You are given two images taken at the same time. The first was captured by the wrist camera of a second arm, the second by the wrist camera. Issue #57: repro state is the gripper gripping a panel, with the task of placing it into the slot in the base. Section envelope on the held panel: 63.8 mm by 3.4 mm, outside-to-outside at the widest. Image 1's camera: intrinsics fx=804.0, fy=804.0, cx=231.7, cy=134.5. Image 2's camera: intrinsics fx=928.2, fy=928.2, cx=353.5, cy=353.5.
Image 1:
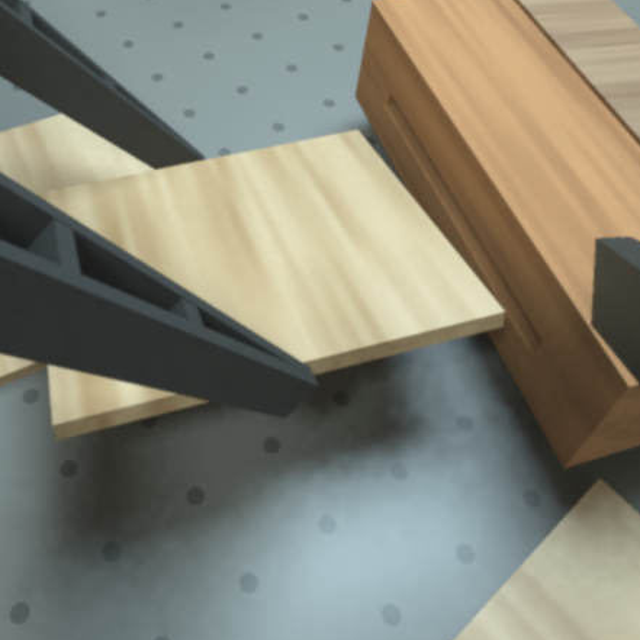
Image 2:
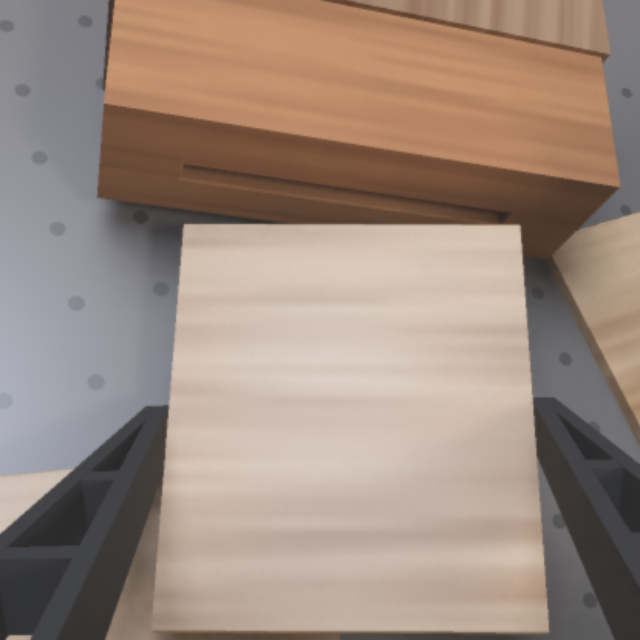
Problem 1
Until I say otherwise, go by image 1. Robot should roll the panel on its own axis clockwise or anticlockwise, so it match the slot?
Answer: clockwise
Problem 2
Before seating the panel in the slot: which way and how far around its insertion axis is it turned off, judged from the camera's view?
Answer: counterclockwise 16°
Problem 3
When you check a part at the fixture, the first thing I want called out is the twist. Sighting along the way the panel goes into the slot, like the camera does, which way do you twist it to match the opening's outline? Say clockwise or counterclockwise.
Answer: clockwise
